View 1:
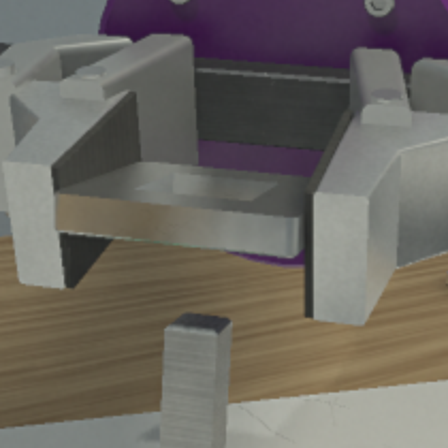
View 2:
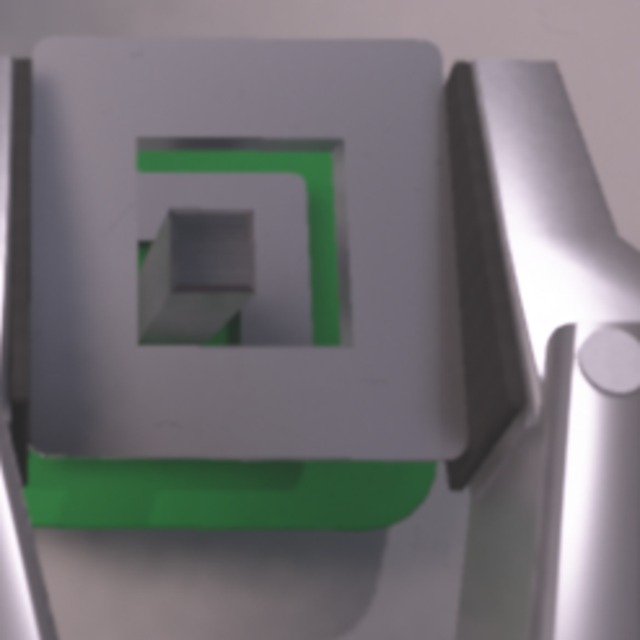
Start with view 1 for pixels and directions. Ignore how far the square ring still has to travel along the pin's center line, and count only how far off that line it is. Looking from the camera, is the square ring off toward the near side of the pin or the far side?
Far side
